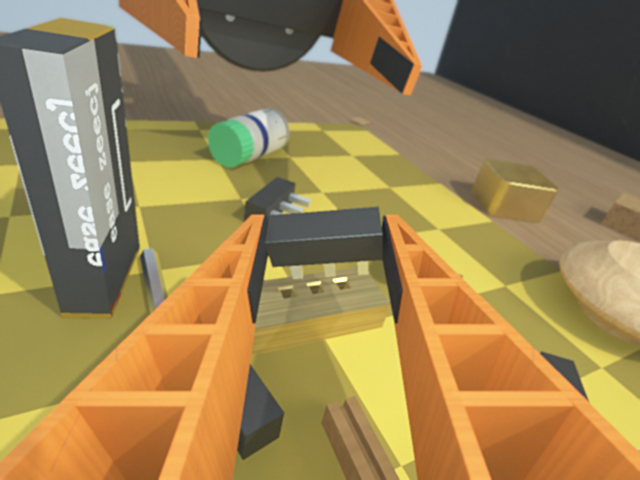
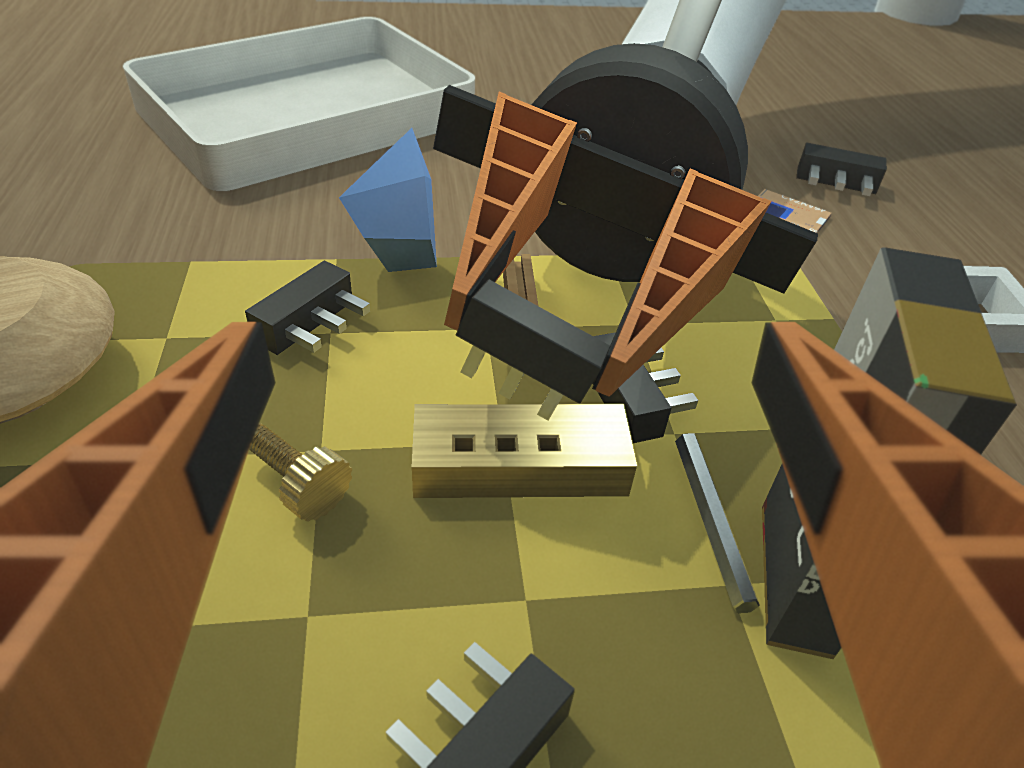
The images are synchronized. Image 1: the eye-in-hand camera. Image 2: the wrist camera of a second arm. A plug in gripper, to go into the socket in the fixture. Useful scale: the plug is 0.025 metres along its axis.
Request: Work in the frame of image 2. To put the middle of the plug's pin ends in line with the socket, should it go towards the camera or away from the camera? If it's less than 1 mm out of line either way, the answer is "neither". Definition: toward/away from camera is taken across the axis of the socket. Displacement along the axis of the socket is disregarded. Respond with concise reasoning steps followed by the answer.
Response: Image 2: leading end at (506, 393), socket at (506, 443)
Image 1: leading end at (330, 272), socket at (316, 287)
Let g be the gap along the axis, d the offset away from image 2's camera, and s the offset to the right in image 2
s ≈ -1.2 mm
In image 2 it looks 13.6 mm out along the axis: 0.67 g + 0.74 d = 13.6
In image 1 it looks 6.4 mm out along the axis: 0.76 g - 0.59 d - 0.27 s = 6.4
Solving: g = 13.1 mm, d = 6.5 mm
Answer: Towards
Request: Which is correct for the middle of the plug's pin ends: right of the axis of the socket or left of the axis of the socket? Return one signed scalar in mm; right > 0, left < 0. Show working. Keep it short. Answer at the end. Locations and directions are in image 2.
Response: Leading end at (506, 393), socket at (506, 443)
Gap along the axis ≈ 13.1 mm
Pushed straight in, it lands at (503, 425)
Its miss has a component of 4.3 px left
Scale that way ≈ 3.52 px/mm
Offset = 4.3 / 3.52 = 1.2 mm
Answer: -1.2
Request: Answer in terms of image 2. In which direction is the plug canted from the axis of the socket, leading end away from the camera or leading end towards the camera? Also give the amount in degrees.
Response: Towards, 7°
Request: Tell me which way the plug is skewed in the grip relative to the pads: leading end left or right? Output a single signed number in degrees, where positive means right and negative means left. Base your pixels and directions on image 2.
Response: -6
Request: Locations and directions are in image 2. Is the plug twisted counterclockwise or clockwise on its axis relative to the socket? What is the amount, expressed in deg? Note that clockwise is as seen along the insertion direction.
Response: Clockwise, 23°
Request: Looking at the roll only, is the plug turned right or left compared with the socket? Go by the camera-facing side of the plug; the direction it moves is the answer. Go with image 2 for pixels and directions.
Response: Left
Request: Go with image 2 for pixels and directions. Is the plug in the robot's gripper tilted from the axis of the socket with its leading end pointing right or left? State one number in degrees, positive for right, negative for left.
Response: -19
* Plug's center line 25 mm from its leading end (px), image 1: (322, 224)
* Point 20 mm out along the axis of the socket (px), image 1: (325, 247)
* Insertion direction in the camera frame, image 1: [-0.18, 0.81, 0.56]
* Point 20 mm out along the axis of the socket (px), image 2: (510, 392)
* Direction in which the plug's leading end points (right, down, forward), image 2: [-0.39, 0.74, 0.56]
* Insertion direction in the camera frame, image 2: [-0.06, 0.72, 0.69]
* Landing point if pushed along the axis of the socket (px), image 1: (324, 298)
